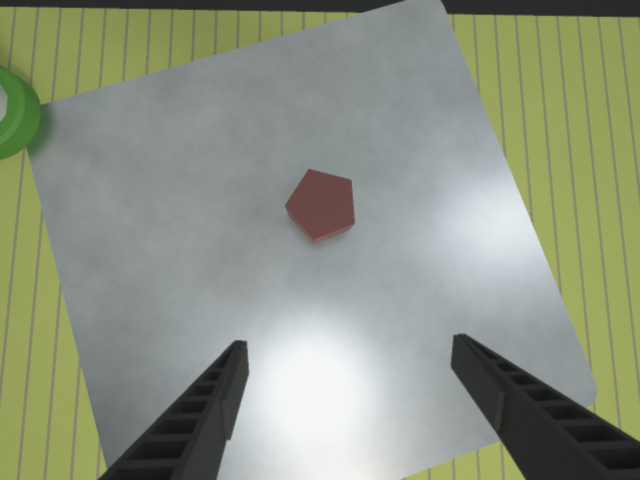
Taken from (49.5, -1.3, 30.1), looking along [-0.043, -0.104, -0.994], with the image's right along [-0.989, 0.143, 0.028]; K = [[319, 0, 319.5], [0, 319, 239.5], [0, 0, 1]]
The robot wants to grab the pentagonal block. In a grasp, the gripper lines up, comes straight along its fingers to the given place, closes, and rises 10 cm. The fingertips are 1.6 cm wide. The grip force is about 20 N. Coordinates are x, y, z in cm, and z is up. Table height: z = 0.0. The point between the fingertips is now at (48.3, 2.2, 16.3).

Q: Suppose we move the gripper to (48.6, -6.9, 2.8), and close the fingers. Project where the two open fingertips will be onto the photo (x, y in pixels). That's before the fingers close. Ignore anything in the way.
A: (263, 210) and (361, 208)

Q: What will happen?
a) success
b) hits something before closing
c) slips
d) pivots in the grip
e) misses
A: a

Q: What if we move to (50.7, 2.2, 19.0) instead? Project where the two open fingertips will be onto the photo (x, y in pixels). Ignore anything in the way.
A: (160, 388) and (417, 379)

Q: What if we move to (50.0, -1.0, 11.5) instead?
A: (228, 283) and (375, 280)

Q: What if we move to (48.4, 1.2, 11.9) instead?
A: (261, 318) and (413, 314)

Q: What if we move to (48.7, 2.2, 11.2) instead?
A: (258, 334) and (405, 330)
